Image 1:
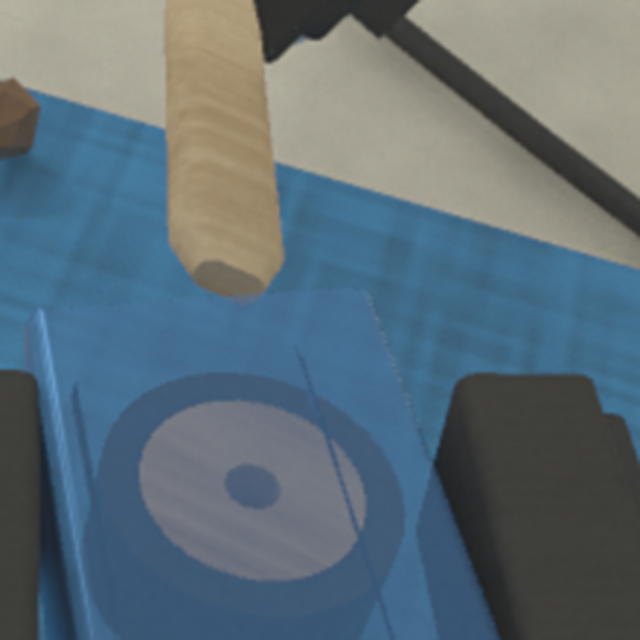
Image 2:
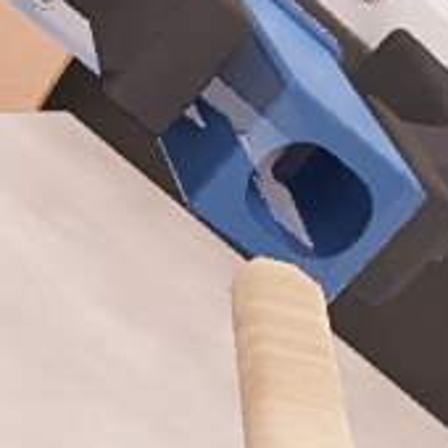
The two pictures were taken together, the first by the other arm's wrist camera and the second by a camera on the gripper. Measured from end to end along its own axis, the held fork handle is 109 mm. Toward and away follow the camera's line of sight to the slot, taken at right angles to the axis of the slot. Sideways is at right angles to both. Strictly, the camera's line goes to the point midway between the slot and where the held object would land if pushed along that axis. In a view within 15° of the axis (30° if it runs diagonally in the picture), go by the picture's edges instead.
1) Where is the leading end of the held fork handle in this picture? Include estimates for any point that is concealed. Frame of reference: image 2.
[273, 274]
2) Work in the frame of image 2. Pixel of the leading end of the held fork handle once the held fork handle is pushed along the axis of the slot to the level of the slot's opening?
[239, 204]
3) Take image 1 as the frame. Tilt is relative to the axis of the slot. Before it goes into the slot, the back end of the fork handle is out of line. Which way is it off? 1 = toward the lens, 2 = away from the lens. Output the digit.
2
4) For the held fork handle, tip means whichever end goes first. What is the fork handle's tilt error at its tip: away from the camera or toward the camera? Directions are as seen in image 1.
The tip is off by 7.2° toward the camera.
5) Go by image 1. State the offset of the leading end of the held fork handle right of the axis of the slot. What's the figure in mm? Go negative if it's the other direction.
4.3
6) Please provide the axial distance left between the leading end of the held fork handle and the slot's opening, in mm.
13.9 mm
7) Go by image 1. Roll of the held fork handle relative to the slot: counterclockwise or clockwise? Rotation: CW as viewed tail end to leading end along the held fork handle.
counterclockwise
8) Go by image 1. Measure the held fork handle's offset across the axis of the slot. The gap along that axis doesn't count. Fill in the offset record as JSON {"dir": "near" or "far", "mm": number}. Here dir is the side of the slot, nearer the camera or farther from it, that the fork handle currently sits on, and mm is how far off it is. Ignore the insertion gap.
{"dir": "far", "mm": 5.8}
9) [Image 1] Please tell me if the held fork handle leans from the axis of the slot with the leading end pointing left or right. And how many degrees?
left, 8.1 degrees
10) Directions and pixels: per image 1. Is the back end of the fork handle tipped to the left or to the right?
right
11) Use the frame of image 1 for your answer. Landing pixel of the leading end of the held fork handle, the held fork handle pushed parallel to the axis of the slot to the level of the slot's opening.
[271, 430]
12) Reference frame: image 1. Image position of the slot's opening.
[188, 388]
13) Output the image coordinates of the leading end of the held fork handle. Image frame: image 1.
[228, 281]
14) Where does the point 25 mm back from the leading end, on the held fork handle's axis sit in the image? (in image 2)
[294, 417]
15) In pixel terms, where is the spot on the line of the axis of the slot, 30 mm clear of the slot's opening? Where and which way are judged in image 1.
[114, 95]
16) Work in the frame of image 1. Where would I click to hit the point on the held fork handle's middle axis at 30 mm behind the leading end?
[214, 58]
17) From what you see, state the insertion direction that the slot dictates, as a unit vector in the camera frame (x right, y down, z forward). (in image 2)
[-0.21, -0.65, 0.73]
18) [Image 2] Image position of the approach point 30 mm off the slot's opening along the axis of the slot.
[400, 363]
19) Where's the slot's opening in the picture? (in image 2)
[309, 202]
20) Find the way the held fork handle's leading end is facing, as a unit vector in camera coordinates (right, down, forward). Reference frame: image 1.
[-0.05, 0.62, -0.78]
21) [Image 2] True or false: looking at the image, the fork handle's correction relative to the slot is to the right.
True
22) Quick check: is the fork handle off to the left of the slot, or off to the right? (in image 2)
It's off to the left.
